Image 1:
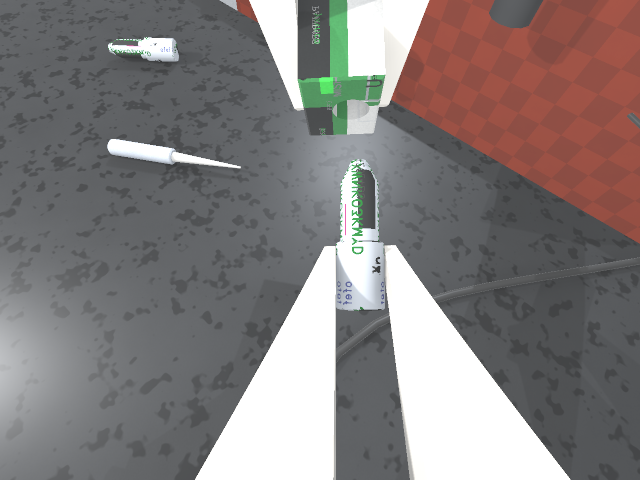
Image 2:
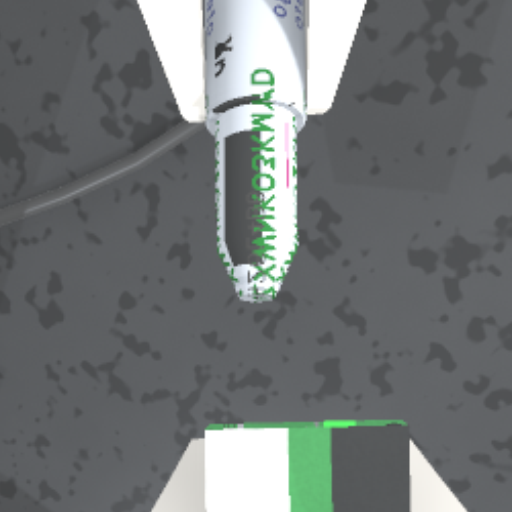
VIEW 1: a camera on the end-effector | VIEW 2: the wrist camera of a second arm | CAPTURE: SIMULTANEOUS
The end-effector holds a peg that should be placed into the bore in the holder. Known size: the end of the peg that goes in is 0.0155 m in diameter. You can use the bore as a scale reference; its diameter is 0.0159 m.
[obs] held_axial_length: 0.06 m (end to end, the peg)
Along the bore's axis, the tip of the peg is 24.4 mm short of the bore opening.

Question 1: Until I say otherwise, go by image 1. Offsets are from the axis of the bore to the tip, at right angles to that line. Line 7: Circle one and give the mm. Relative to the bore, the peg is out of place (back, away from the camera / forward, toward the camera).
Forward, toward the camera, 1.5 mm

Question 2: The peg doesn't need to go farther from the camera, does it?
Yes, it does.
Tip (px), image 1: (359, 162)
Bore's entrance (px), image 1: (350, 110)
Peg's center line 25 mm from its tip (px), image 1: (359, 221)
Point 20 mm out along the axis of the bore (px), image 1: (351, 153)
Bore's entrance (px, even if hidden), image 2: (275, 424)
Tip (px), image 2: (257, 297)
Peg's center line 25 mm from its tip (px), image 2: (256, 169)
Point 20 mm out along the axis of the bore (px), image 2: (273, 321)
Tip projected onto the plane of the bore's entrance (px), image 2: (260, 424)
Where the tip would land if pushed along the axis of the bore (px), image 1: (357, 107)
